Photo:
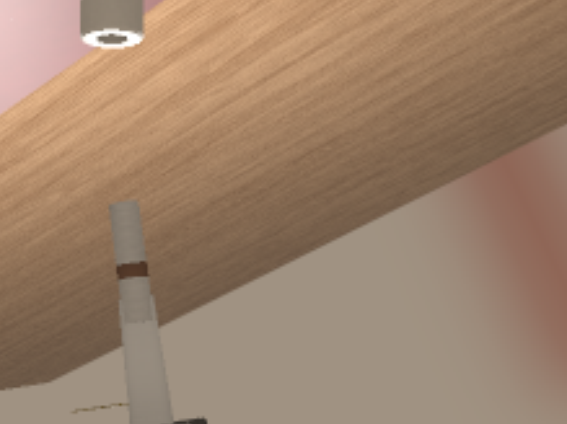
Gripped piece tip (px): [123, 203]
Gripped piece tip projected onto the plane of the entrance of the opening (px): [124, 39]
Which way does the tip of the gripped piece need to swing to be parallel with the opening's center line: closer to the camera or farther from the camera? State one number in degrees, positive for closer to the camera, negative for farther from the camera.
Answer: -1.7
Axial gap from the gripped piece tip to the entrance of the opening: 22.9 mm
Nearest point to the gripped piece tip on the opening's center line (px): [110, 203]
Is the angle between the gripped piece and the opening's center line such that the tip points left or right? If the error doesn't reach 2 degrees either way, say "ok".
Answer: Left
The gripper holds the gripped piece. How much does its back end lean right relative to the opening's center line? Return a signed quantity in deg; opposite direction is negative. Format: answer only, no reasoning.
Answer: +7.7
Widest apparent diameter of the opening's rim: 30 px
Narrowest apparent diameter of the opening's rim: 9 px
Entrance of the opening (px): [112, 39]
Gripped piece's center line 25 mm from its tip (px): [149, 407]
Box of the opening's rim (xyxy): [97, 34, 126, 43]
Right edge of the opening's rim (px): [127, 39]
